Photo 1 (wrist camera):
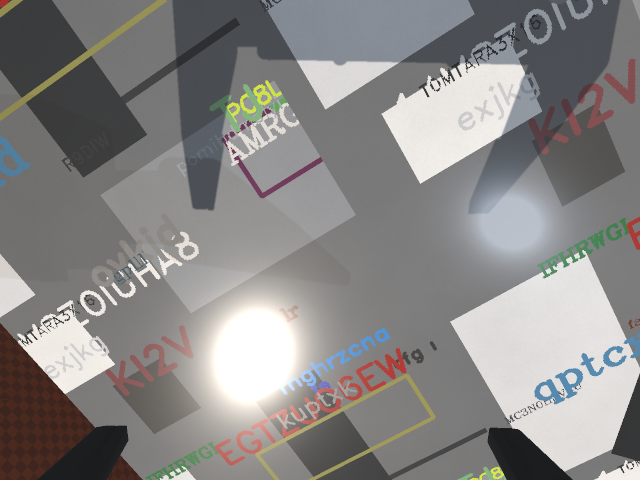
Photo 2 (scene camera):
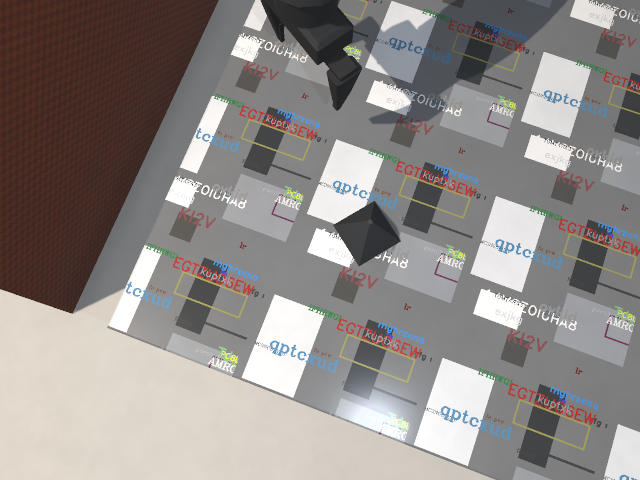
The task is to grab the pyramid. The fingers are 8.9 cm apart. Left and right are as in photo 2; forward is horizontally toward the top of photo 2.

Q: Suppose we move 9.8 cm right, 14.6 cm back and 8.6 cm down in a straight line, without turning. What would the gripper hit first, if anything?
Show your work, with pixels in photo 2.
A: Path of the gripper's tip: (308, 73) to (397, 229)
Height above the table: 6.8 cm to -1.8 cm
After 15.4 cm, a finger hits the table at (404, 232).
Answer: The table
